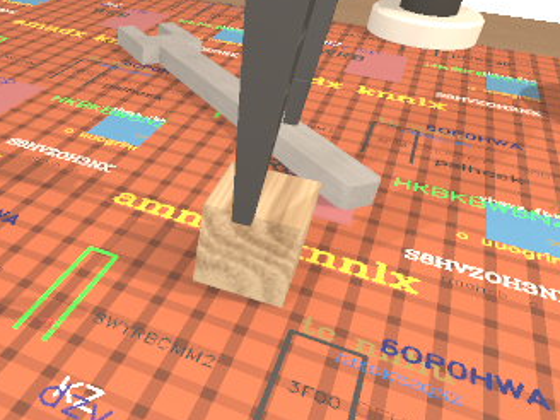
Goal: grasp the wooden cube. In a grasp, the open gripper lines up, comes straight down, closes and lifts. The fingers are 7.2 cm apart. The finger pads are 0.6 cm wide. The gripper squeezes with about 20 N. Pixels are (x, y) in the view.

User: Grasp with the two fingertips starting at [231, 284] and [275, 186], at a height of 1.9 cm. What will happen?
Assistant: It's held firmly, and lifts cleanly.
